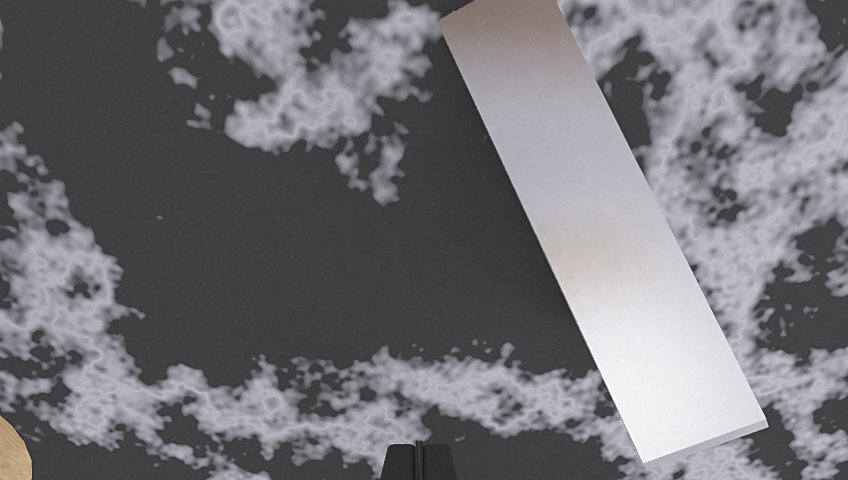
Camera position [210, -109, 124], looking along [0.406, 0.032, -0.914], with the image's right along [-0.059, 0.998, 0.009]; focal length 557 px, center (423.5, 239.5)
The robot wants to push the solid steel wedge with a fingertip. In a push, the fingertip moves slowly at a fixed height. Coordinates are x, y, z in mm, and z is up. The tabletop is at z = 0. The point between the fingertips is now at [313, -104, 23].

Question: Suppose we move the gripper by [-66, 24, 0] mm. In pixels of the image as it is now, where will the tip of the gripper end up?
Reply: [558, 208]

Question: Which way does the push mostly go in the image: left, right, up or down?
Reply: up

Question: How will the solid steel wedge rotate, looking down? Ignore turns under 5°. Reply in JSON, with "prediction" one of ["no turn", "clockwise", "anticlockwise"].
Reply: {"prediction": "clockwise"}
